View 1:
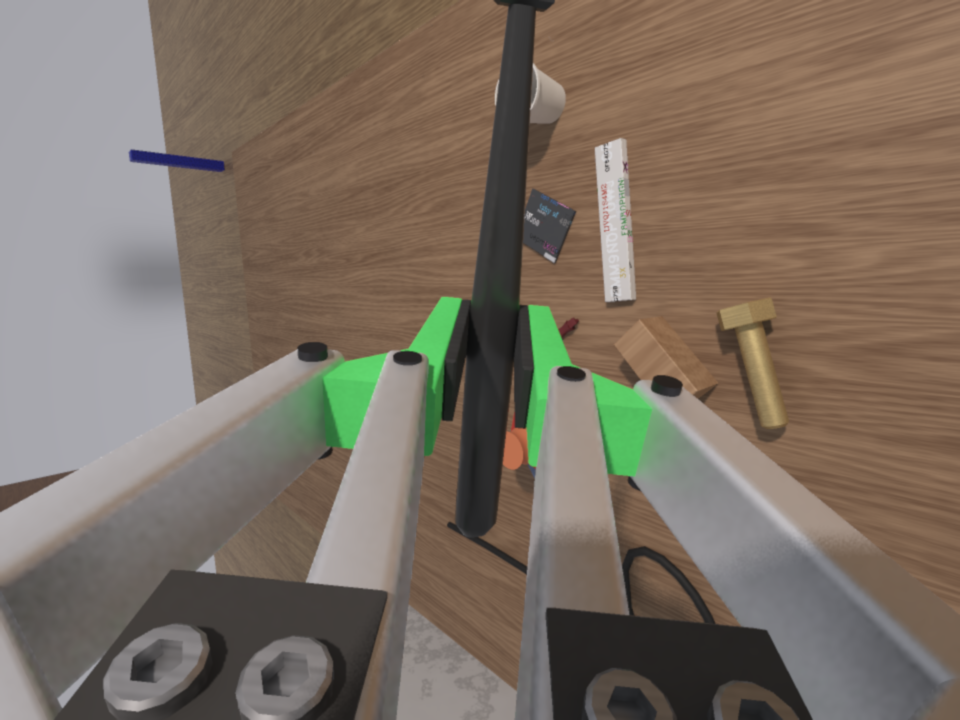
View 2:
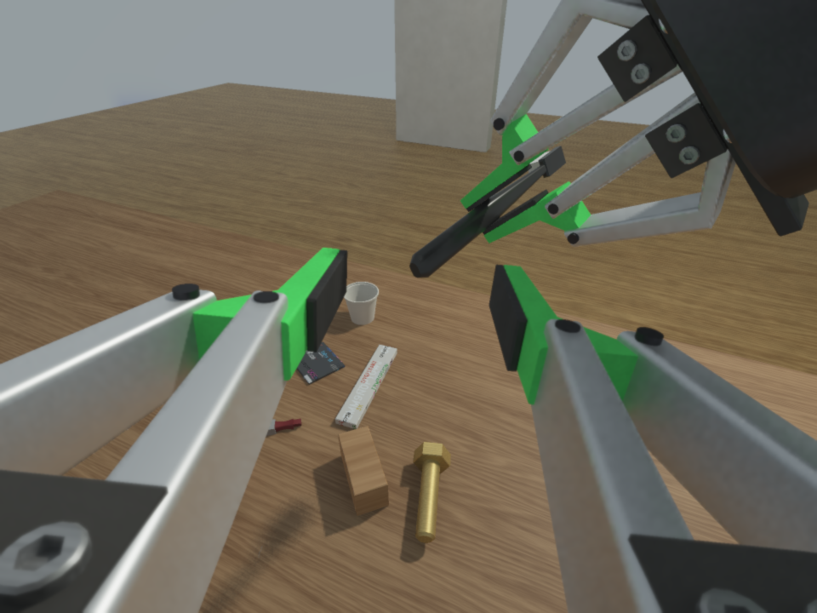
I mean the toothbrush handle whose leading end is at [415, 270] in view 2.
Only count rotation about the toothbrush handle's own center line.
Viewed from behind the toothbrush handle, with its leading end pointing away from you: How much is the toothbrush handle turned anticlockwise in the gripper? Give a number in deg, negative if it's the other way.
17.0
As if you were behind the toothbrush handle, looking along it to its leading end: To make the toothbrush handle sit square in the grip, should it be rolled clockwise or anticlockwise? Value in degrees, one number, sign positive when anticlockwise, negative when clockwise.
-17.0
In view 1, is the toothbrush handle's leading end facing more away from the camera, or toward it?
Away
